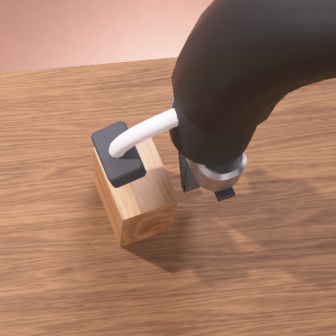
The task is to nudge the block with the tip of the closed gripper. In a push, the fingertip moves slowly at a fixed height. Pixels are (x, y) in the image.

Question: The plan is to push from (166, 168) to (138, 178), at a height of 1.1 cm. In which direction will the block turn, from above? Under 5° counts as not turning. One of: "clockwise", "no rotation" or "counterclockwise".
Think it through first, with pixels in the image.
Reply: In the image, it goes mostly left.
The center of mass is at (133, 190). Projected to the push's height, it's at (131, 201).
The push's line passes above the center of mass.
Pushing left, above the center of mass, turns it counterclockwise.
Answer: counterclockwise
